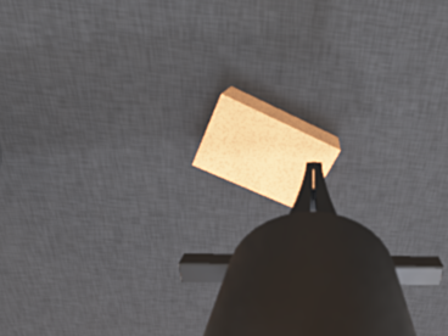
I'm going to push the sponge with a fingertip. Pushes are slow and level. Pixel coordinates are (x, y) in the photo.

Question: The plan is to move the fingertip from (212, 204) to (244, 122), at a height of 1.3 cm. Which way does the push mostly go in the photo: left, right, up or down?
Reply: up

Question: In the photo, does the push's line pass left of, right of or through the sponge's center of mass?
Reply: Left of it

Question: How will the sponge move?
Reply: It slides, and turns clockwise by about 40° (seen from above).
